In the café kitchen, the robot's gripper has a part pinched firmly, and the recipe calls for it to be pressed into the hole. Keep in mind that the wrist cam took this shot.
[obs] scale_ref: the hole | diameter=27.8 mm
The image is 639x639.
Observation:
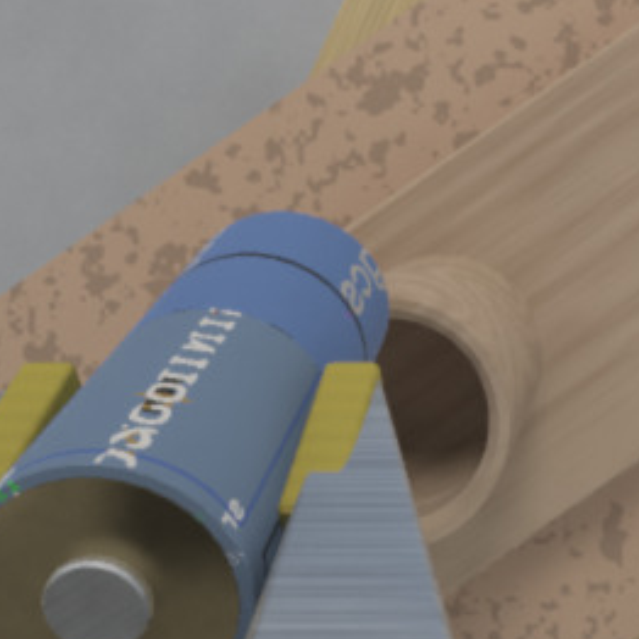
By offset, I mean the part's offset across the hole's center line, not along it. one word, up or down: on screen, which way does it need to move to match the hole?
down

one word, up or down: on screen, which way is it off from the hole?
up

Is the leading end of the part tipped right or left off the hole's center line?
left

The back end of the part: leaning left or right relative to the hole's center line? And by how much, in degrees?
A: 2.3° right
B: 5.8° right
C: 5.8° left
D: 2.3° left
A

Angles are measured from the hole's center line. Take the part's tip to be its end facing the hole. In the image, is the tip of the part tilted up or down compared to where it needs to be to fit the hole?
up

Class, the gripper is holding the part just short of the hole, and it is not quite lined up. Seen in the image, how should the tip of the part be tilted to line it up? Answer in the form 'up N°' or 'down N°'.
down 15.8°
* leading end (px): [289, 303]
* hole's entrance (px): [386, 424]
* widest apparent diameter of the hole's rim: 206 px
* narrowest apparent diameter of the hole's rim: 199 px
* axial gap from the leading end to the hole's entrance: 9.9 mm
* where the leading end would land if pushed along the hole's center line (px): [315, 286]
